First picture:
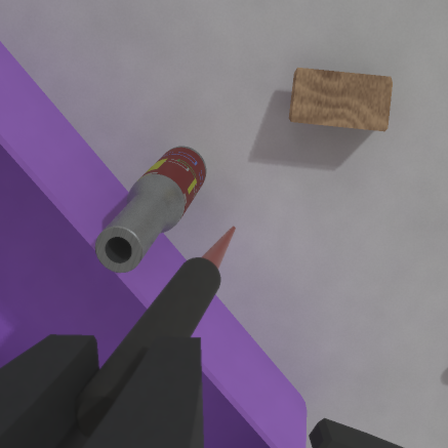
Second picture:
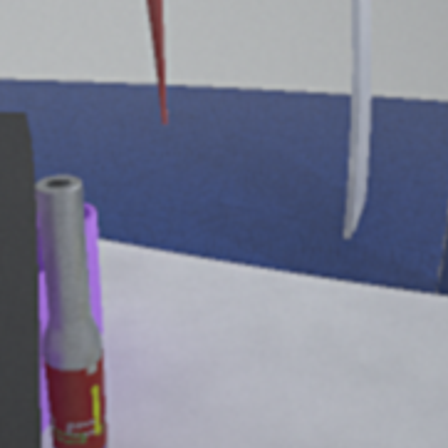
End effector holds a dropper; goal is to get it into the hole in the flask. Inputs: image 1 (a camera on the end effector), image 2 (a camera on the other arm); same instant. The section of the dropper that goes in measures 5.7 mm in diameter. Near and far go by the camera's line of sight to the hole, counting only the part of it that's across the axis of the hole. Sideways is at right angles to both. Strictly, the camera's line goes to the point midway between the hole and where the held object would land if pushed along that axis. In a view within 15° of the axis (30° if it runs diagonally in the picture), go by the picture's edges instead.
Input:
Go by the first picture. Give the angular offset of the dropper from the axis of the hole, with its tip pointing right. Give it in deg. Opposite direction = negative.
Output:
4

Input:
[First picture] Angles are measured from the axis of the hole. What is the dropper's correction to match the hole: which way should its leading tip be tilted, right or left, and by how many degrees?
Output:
Left, 4 degrees

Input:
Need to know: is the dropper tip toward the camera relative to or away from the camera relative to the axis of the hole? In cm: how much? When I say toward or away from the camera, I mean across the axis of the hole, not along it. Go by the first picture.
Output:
toward, 3.14 cm

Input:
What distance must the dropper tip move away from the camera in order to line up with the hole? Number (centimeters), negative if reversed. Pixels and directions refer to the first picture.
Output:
3.14

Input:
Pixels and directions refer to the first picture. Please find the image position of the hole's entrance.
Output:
(118, 250)

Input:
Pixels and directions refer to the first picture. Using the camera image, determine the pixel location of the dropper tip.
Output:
(233, 228)

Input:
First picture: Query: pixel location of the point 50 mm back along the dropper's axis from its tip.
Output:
(195, 284)

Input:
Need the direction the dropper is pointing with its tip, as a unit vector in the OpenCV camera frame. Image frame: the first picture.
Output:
[0.15, -0.40, 0.90]

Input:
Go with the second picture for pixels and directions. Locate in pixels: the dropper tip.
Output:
(164, 124)

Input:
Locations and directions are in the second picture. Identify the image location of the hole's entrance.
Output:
(58, 183)

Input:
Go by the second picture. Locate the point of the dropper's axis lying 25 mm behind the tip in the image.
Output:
(157, 27)

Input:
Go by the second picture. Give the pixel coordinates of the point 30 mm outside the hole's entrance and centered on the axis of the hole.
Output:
(49, 88)

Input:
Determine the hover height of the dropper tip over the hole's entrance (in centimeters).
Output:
2.30 cm

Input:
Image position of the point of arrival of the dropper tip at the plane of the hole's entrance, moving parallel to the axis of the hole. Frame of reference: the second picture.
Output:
(167, 206)

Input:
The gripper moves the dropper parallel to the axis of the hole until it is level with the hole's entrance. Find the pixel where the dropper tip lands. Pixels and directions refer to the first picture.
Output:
(240, 208)
